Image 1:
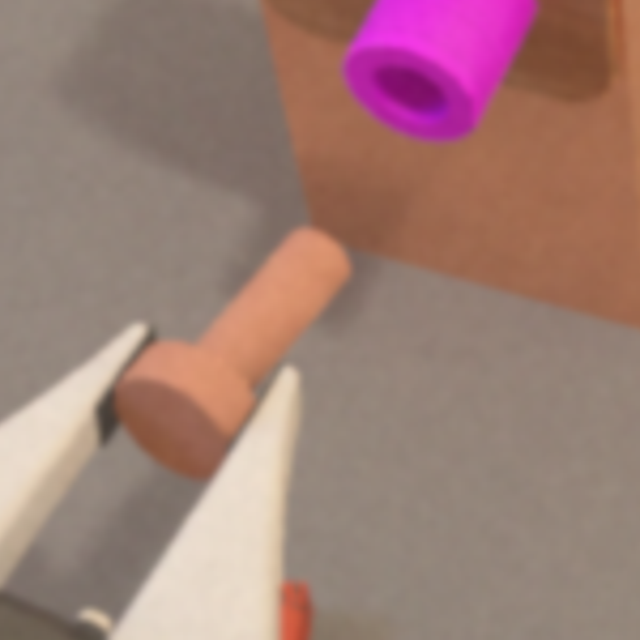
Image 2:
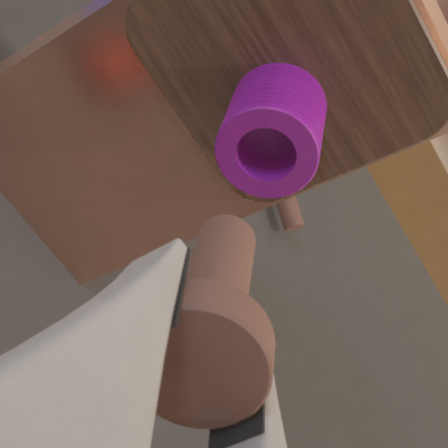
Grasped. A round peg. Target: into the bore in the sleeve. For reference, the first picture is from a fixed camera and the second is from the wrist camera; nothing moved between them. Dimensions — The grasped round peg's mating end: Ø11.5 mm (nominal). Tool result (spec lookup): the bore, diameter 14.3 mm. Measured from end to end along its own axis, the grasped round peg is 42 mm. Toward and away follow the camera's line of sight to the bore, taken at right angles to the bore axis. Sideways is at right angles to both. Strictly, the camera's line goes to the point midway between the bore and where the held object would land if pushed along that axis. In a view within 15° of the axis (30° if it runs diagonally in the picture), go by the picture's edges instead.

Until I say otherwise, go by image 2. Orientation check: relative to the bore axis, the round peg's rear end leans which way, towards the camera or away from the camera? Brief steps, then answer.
If it were straight, the round peg would be seen about 38° from end-on
It's seen about 27° from end-on
Its rear end leans 38 - 27 = 11° towards the camera, so its tip points away from the camera
Answer: Towards
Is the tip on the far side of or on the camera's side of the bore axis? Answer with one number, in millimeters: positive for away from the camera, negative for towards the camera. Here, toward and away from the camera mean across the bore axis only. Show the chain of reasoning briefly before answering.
Image 2: tip at (226, 240), bore at (265, 155)
Image 1: tip at (319, 256), bore at (410, 94)
Let g be the gap along the axis, d the offset away from image 2's camera, and s the offset to the right in image 2
s ≈ -3.0 mm
In image 2 it looks 18.3 mm out along the axis: 0.51 g + 0.86 d + 0.02 s = 18.3
In image 1 it looks 30.2 mm out along the axis: 0.83 g + 0.2 d - 0.52 s = 30.2
Solving: g = 34.3 mm, d = 1.0 mm
Answer: 1.0
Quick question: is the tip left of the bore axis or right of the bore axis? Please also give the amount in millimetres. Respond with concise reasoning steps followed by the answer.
Tip at (226, 240), bore at (265, 155)
Gap along the axis ≈ 34.1 mm
Pushed straight in, it lands at (252, 154)
Its miss has a component of 13.0 px left
Scale that way ≈ 4.26 px/mm
Offset = 13.0 / 4.26 = 3.1 mm
Answer: 3.1 mm left
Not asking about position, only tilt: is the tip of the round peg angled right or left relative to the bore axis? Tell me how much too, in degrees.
2° left
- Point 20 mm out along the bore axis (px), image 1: (361, 183)
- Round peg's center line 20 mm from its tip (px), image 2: (214, 293)
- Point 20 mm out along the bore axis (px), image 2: (253, 202)
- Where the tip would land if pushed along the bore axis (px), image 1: (403, 102)
